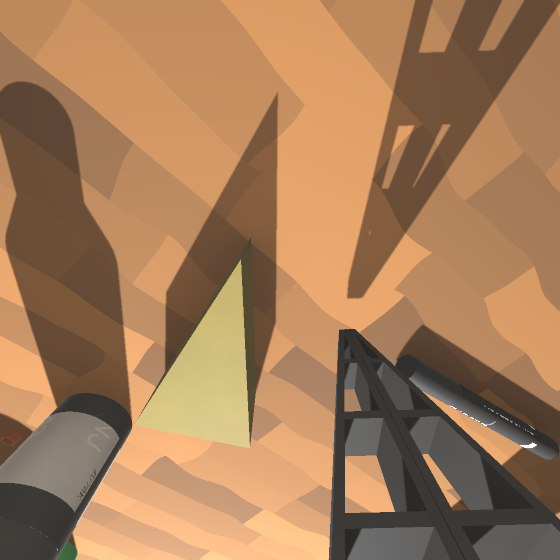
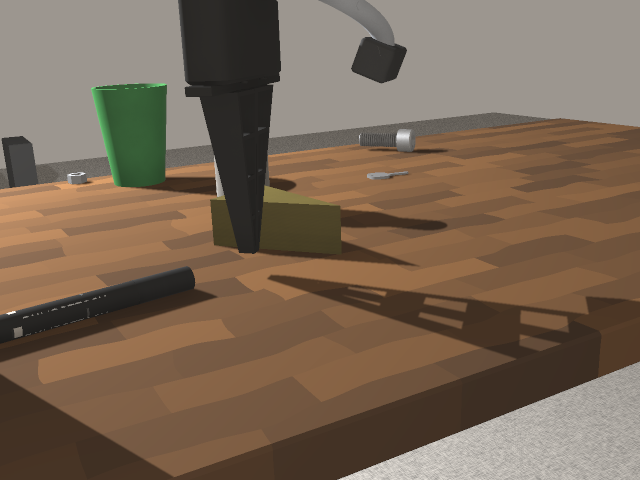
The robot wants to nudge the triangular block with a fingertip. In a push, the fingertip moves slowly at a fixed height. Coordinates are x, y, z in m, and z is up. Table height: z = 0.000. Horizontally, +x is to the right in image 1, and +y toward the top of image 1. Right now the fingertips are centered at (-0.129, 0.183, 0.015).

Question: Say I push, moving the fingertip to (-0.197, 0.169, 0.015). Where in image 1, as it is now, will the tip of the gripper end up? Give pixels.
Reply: (226, 358)

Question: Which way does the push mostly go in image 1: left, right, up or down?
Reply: left

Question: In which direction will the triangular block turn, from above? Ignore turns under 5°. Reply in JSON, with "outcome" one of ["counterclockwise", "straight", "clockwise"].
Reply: {"outcome": "straight"}
